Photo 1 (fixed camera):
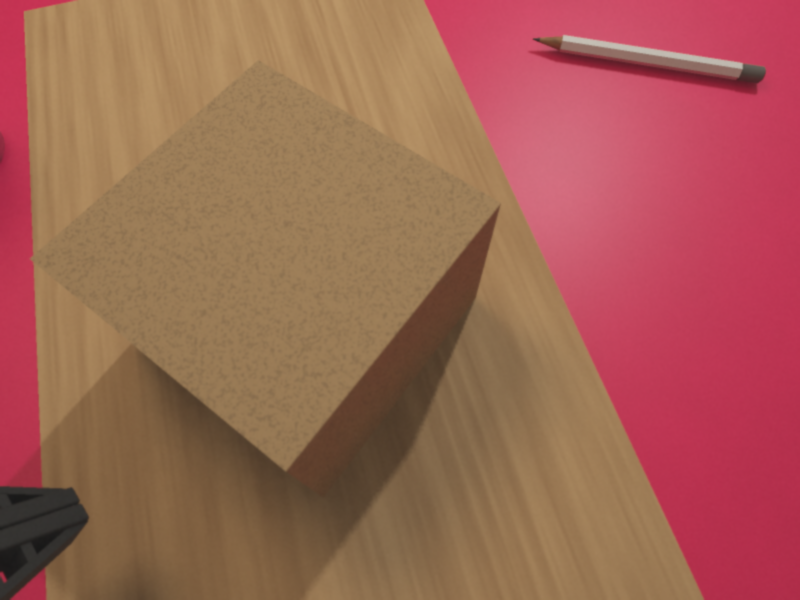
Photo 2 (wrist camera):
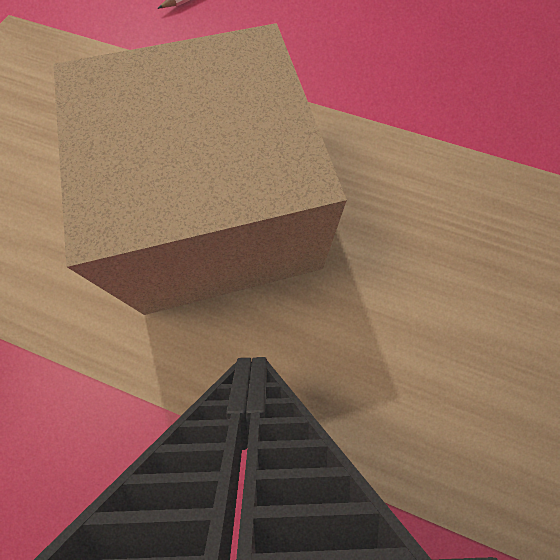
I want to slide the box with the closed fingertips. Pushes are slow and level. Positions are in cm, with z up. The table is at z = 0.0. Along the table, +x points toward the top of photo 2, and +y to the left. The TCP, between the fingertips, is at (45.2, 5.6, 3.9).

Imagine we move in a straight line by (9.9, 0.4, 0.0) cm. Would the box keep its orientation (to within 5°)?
No

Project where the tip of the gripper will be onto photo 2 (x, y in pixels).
(250, 167)
